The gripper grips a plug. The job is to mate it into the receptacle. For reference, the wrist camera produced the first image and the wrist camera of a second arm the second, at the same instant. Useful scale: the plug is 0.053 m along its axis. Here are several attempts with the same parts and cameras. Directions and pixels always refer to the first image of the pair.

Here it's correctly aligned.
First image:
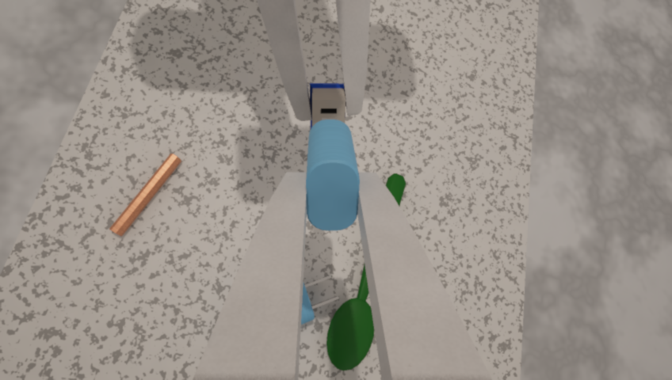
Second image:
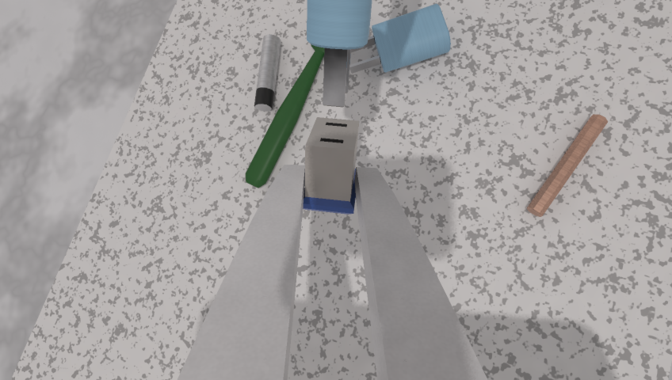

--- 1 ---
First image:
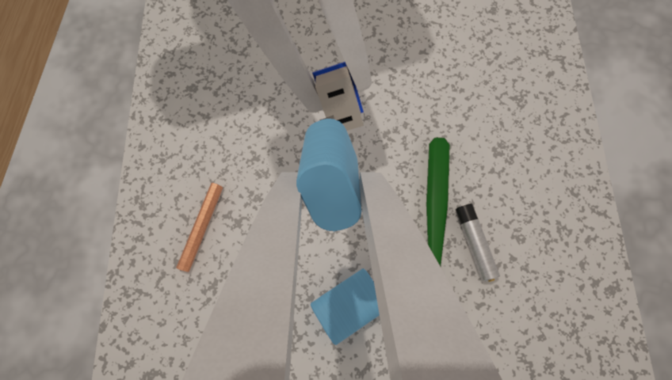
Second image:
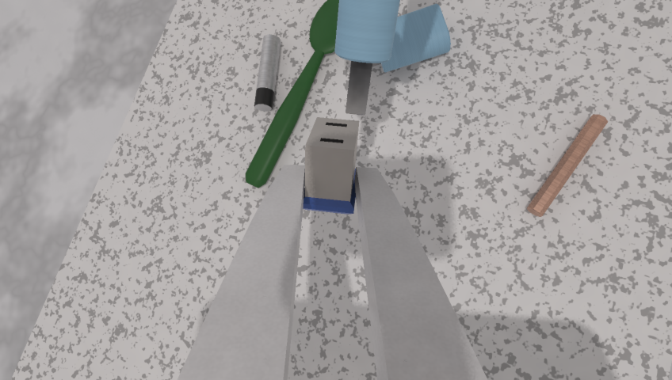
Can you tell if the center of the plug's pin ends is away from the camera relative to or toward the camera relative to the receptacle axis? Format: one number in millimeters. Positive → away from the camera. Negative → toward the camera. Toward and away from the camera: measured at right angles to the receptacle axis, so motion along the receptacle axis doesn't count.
8
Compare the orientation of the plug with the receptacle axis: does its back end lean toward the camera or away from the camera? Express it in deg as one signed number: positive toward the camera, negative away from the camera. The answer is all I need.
-0.9
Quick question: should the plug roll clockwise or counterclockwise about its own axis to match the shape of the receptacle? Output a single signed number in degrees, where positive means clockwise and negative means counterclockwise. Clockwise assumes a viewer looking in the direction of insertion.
3.2
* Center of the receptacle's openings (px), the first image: (340, 107)
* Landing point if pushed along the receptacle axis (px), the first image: (332, 126)

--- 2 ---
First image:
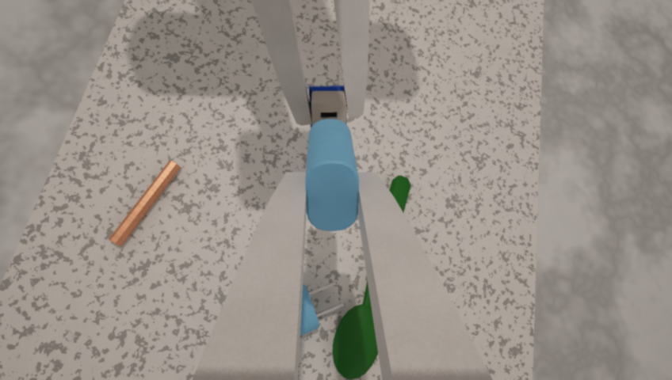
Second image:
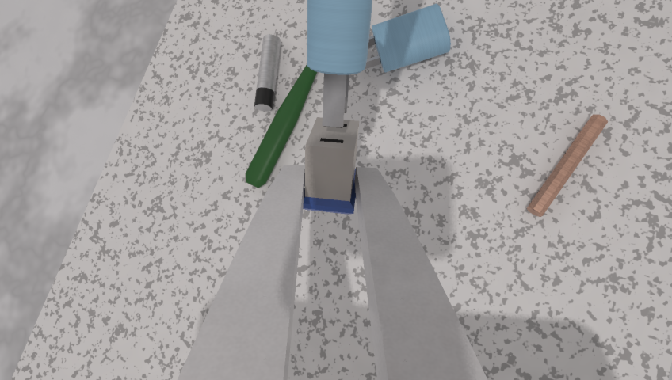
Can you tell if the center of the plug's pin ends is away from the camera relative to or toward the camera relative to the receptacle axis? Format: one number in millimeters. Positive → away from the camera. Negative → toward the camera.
0
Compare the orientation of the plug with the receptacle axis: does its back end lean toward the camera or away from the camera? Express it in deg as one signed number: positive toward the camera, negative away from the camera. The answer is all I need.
-0.3
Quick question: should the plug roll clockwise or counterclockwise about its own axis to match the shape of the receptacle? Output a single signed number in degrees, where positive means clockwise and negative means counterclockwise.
0.0
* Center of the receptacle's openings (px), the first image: (329, 128)
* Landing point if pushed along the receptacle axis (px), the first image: (329, 128)

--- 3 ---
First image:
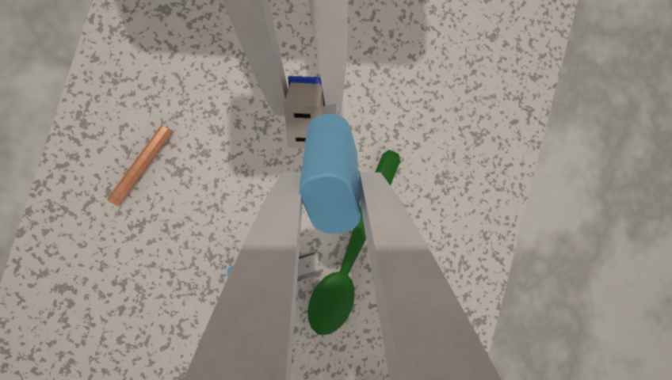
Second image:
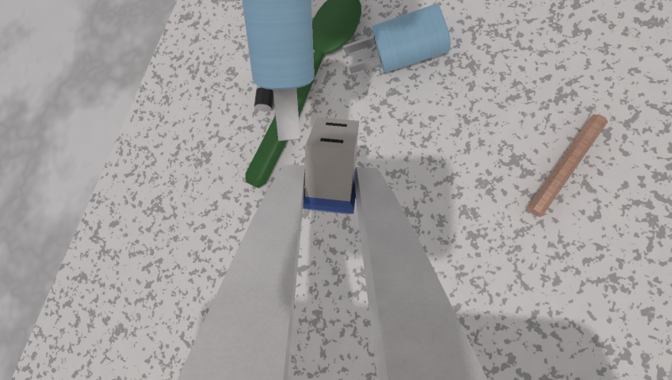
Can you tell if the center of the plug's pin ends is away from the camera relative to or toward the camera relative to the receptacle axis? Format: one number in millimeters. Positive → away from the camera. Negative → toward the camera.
-9
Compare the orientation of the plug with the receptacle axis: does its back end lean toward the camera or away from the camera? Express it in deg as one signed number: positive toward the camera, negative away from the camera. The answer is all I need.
3.6
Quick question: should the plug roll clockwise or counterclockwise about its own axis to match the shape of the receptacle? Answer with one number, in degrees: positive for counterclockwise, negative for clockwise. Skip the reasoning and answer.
-16.5
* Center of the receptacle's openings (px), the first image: (302, 128)
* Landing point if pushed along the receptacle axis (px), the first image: (334, 115)

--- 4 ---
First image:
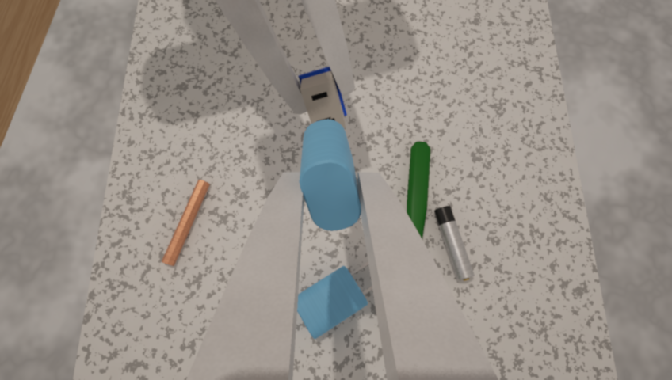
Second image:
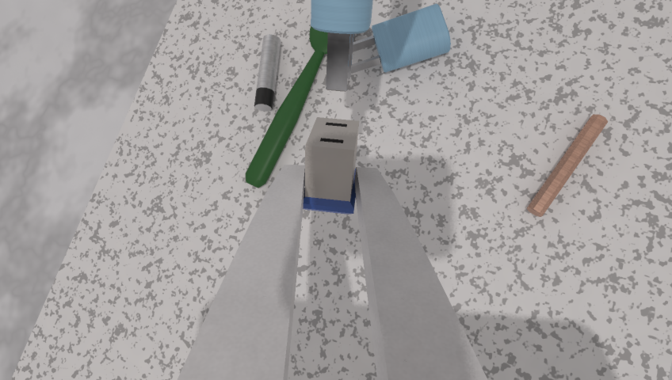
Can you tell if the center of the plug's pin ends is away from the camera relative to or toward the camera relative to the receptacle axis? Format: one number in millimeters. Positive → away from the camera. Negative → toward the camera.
6
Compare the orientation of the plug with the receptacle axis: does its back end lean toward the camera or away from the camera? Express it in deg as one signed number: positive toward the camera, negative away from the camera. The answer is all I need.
0.0
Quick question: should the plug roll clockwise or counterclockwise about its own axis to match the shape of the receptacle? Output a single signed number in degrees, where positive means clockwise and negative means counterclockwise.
-0.6
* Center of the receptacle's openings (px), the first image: (323, 109)
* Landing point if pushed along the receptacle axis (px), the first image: (327, 122)

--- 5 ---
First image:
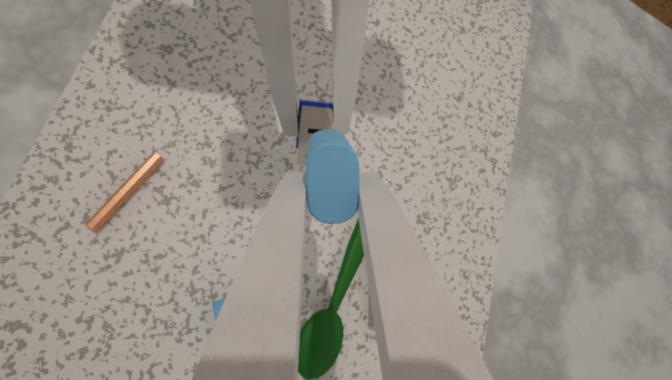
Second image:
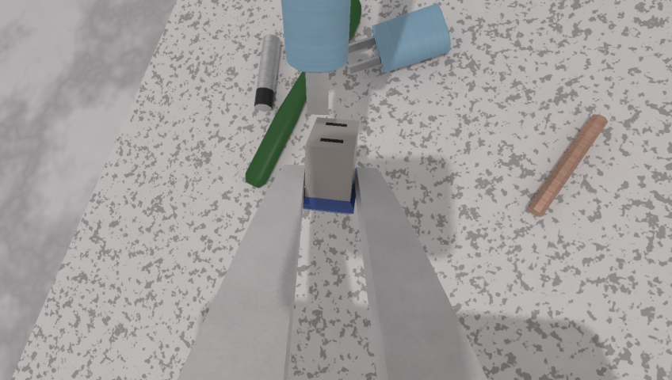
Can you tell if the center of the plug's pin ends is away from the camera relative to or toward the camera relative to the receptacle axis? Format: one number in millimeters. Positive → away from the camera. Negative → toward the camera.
0
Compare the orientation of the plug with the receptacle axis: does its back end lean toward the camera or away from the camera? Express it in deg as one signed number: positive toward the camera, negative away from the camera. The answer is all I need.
16.2
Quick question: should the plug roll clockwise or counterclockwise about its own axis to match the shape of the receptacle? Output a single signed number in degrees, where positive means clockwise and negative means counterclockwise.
7.2
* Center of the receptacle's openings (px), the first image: (314, 144)
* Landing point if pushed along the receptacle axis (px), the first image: (326, 144)
